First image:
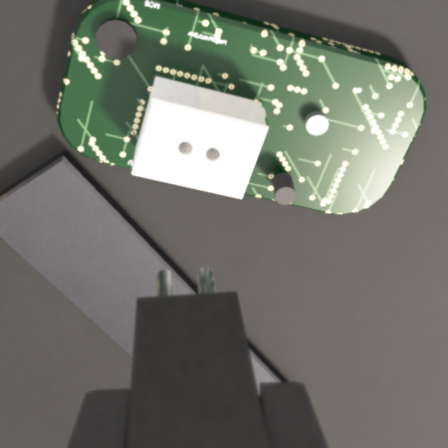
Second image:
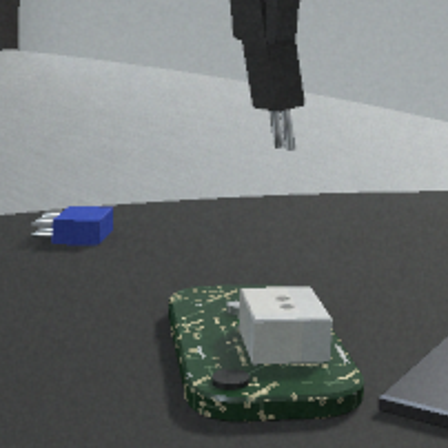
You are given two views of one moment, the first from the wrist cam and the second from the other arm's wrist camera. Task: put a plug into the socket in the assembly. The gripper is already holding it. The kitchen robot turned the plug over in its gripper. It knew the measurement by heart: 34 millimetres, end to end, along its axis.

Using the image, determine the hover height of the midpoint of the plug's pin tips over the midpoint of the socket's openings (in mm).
33
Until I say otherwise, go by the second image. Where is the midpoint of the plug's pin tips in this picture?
[285, 148]
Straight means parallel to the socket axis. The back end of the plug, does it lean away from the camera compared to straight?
No
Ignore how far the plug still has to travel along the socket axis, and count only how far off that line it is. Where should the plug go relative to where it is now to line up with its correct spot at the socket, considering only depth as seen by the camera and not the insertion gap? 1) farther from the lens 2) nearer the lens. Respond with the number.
1
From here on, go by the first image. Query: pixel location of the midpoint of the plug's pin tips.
[184, 275]
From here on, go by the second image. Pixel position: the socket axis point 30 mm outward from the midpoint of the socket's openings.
[292, 163]
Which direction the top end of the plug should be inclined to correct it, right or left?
It should be inclined to the right.
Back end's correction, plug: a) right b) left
a
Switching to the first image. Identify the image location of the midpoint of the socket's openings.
[198, 151]
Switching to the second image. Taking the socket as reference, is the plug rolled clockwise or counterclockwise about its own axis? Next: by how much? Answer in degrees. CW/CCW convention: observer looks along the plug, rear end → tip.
16° counterclockwise
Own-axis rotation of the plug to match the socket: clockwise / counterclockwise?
clockwise
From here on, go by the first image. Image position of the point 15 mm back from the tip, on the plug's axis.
[190, 355]
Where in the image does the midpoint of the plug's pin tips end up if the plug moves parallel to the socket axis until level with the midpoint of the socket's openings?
[188, 139]
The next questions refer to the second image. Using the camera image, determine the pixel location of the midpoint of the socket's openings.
[284, 302]
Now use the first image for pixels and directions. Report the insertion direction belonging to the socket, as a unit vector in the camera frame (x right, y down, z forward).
[-0.04, -0.41, 0.91]
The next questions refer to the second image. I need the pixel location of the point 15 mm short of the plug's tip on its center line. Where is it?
[273, 75]
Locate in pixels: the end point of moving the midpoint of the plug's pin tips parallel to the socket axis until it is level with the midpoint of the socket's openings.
[276, 306]
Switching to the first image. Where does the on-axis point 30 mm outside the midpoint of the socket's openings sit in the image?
[199, 271]
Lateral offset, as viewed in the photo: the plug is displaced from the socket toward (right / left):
Left
